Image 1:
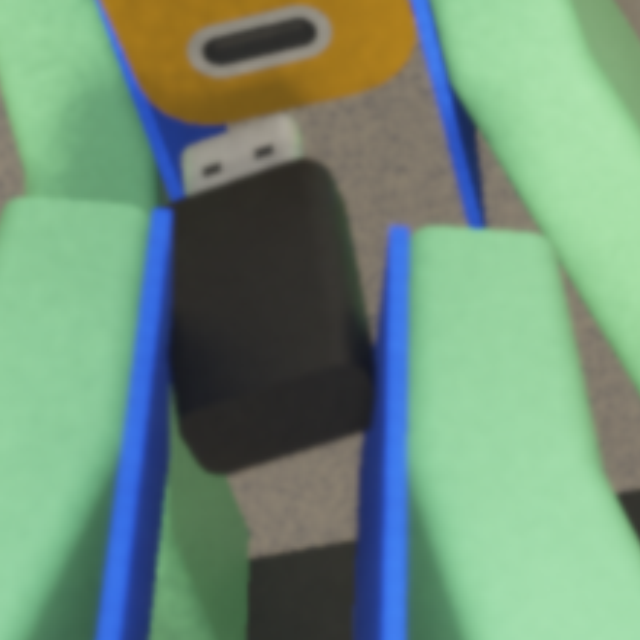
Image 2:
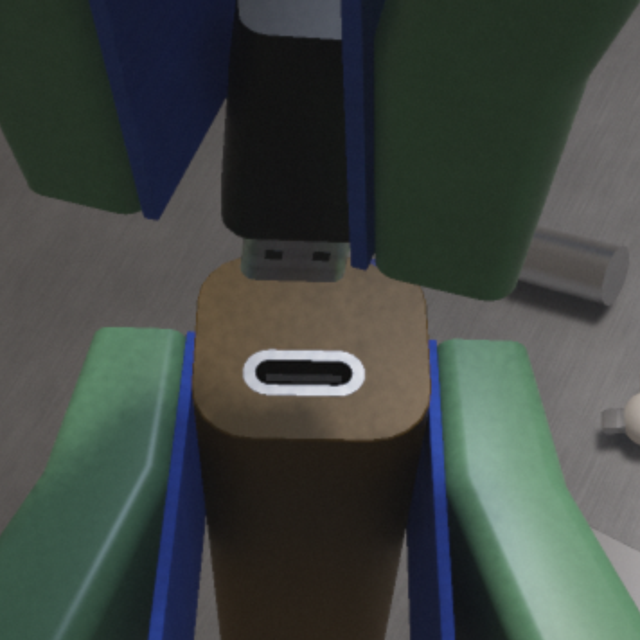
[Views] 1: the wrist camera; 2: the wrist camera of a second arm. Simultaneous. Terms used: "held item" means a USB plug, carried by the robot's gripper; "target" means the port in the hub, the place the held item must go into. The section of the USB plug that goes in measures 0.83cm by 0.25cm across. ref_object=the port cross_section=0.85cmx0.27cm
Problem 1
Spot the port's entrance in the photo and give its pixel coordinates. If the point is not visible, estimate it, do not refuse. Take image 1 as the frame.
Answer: [259, 41]
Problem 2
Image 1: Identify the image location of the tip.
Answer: [239, 141]
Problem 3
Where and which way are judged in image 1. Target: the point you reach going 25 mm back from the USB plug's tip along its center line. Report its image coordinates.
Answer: [281, 419]
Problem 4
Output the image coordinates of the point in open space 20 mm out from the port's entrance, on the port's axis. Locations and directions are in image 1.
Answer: [264, 239]
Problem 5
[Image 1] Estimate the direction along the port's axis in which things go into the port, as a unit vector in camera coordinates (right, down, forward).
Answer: [-0.04, -0.76, 0.65]
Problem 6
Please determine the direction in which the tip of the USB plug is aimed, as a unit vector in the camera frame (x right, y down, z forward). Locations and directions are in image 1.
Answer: [-0.13, -0.74, 0.66]
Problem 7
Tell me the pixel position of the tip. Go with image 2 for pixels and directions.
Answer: [292, 271]
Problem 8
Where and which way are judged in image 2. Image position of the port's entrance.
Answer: [304, 372]
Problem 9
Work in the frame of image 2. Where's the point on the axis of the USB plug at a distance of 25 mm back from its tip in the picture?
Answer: [332, 6]
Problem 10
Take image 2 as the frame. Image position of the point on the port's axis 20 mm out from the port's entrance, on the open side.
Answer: [308, 213]
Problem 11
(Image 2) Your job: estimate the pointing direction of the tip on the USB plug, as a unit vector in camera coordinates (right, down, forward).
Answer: [-0.15, 0.52, 0.84]
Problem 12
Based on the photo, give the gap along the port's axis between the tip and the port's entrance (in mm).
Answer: 11.8 mm
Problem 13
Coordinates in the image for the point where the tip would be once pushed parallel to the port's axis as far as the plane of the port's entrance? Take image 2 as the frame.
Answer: [291, 358]
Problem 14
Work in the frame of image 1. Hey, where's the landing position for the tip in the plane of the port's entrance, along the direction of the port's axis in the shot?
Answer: [238, 29]
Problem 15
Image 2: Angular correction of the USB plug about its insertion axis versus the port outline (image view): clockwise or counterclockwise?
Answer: clockwise
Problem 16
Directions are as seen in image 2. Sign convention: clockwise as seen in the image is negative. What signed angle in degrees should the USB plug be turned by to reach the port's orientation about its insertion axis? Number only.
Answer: -4
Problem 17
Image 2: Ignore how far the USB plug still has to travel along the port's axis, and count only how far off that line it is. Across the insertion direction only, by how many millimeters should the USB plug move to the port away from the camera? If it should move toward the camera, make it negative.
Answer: -1.5 mm
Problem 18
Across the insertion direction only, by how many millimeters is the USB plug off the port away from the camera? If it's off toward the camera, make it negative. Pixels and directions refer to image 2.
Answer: +1.5 mm
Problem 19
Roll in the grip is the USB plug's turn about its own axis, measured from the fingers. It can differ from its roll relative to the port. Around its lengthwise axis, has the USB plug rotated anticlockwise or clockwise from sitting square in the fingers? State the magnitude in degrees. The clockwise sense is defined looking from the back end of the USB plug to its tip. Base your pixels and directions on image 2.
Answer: anticlockwise, 23°
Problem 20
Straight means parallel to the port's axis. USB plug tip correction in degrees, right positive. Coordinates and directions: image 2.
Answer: 5
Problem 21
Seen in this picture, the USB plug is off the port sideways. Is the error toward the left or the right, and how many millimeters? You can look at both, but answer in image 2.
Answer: Toward the left, 1.1 mm
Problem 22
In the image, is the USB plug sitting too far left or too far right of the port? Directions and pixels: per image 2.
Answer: Left
